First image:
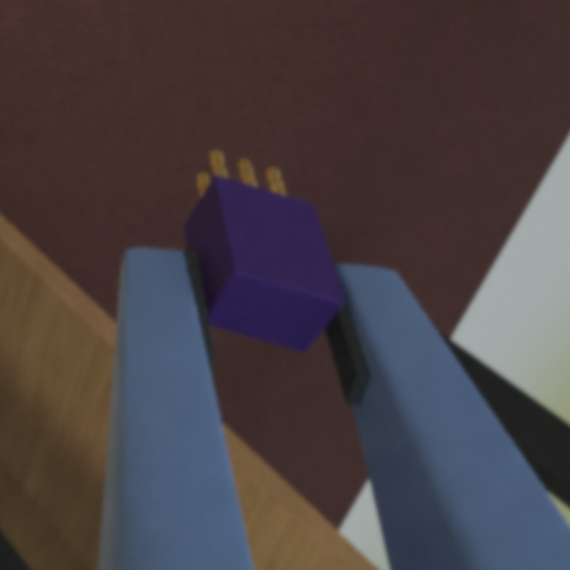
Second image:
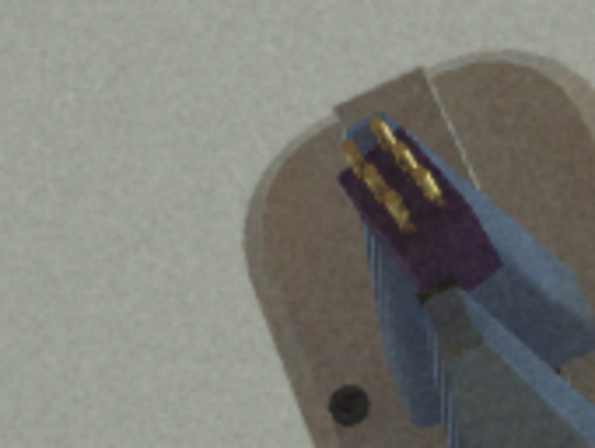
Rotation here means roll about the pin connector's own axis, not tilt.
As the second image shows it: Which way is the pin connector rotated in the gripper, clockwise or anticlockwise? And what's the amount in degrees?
15° anticlockwise
